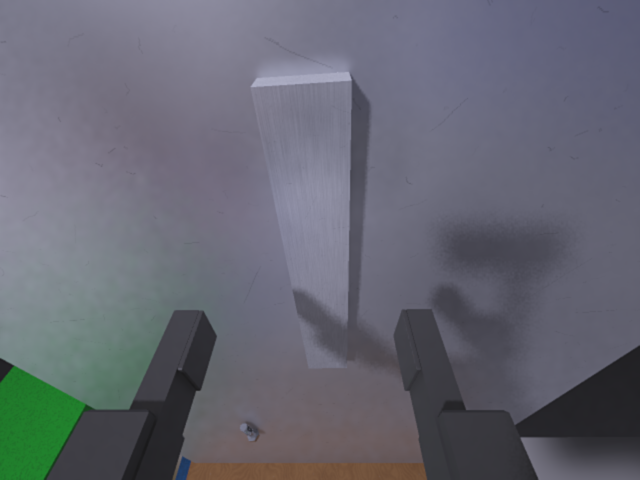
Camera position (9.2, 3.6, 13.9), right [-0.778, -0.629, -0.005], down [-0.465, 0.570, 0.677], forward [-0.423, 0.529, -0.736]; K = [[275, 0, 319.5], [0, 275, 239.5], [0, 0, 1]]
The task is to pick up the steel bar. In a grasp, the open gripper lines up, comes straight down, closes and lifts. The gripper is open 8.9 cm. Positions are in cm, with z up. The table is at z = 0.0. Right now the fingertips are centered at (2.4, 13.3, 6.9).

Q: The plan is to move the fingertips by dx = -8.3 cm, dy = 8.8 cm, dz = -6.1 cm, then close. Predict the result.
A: It swings in the fingers, since they grip too far from its center of mass.

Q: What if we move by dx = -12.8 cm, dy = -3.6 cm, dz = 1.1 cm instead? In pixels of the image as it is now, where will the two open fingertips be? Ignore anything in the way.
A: (441, 390) and (597, 390)

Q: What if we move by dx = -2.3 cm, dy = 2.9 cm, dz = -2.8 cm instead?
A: (238, 314) and (376, 313)
